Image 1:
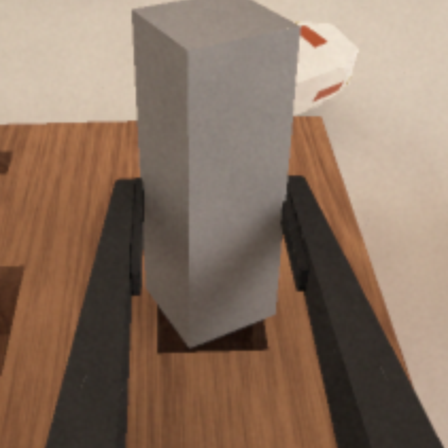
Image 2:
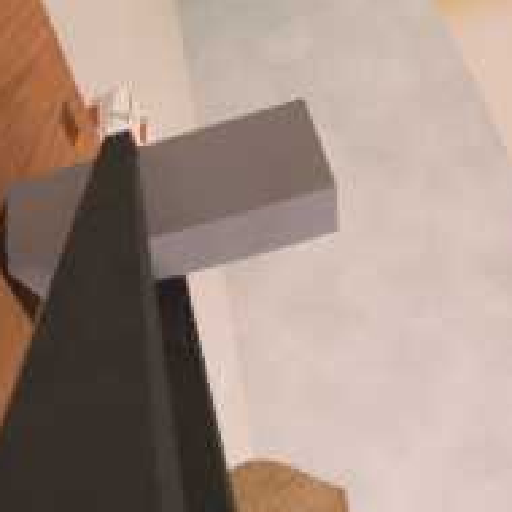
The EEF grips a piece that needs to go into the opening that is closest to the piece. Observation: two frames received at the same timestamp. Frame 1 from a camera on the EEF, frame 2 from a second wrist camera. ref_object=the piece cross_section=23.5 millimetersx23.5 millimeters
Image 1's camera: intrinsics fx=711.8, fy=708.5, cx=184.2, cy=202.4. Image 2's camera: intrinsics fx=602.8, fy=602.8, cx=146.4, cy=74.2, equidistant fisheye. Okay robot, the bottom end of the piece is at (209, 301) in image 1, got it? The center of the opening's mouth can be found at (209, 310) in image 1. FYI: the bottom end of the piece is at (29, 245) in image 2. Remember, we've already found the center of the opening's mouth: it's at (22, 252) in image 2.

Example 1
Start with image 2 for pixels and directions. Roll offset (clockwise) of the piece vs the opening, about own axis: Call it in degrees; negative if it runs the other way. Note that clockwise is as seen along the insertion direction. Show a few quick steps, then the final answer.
Across its tip, its midline runs from (27, 205) to (31, 289)
Matched to the opening, that would run from (36, 218) to (20, 277)
So it's rolled about 26° anticlockwise
Answer: -26
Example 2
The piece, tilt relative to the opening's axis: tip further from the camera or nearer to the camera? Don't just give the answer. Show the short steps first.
If it were straight, the piece would be seen about 65° from end-on
It's seen about 68° from end-on
Its tail end leans 68 - 65 = 3° further from the camera, so its tip points nearer to the camera
Answer: nearer
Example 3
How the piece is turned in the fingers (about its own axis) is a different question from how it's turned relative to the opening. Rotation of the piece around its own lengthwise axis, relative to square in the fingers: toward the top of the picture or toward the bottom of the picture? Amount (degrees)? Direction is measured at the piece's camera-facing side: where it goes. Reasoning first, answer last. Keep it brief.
Across its tip, its midline runs from (27, 205) to (31, 289)
Square in the fingers, that would run from (36, 218) to (20, 277)
So it's rolled about 26° toward the bottom of the picture
Answer: down, 26°
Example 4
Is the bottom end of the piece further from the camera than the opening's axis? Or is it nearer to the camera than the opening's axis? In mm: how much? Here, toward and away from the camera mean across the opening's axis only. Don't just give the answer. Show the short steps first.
Image 2: tip at (29, 245), opening at (22, 252)
Image 1: tip at (209, 301), opening at (209, 310)
Let g be the gap along the axis, d the offset away from image 2's camera, and s the offset downward in image 2
s ≈ -1.3 mm
In image 2 it looks 1.8 mm out along the axis: 0.9 g + 0.44 d = 1.8
In image 1 it looks -0.2 mm across the axis (right is positive): 0.53 d + 0.85 s = -0.2
Solving: g = 1.2 mm, d = 1.7 mm
Answer: further, 1.7 mm
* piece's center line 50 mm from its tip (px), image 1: (211, 122)
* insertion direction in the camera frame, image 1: [0.01, 0.78, 0.62]
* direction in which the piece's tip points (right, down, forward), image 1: [0.01, 0.82, 0.57]
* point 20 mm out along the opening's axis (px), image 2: (98, 237)
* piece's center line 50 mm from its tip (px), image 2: (227, 194)
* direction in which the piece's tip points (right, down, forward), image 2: [-0.95, 0.29, 0.12]
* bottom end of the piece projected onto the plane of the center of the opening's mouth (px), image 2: (24, 246)
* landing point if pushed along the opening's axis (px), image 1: (209, 304)
